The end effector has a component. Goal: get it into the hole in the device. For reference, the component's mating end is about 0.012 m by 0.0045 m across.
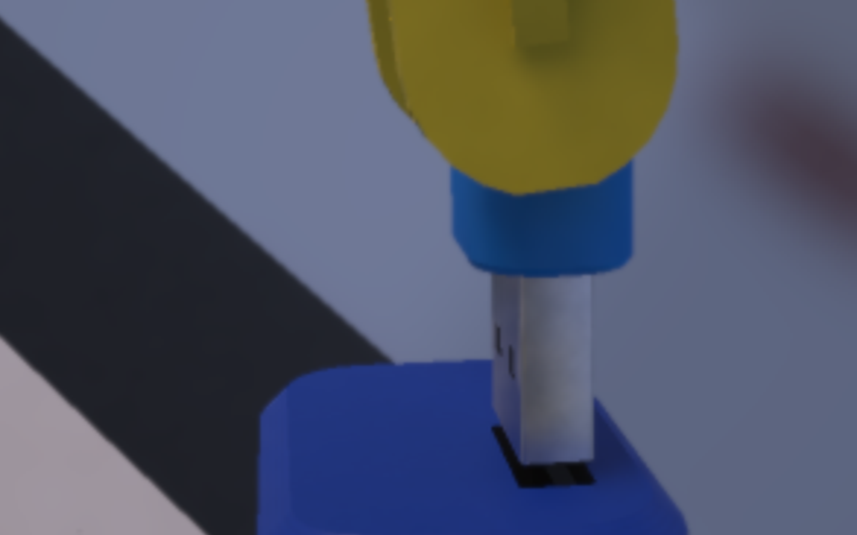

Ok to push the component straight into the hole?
Yes. It's lined up and straight, so push it straight in.
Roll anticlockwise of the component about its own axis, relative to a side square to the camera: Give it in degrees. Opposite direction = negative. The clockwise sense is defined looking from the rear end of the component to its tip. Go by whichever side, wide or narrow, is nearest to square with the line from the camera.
10
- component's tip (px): (540, 434)
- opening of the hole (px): (540, 453)
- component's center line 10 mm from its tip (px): (539, 282)
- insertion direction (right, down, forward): [0.01, 0.99, 0.14]
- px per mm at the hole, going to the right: 15.6
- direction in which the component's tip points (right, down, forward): [0.01, 0.99, 0.14]
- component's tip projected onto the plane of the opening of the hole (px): (540, 453)
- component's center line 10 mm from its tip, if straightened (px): (539, 282)
